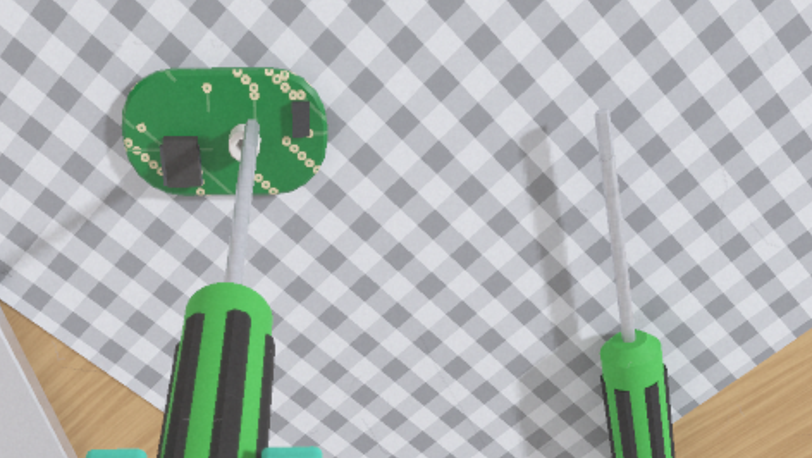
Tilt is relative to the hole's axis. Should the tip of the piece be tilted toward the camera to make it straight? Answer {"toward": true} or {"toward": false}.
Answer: {"toward": false}
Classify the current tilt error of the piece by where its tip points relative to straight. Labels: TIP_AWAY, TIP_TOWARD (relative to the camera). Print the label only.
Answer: TIP_TOWARD
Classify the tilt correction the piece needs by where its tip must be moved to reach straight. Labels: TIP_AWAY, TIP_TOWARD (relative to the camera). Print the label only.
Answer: TIP_AWAY
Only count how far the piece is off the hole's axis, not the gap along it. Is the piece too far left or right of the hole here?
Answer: right
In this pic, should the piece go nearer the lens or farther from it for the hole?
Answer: Farther
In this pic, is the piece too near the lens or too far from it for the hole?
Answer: Too near
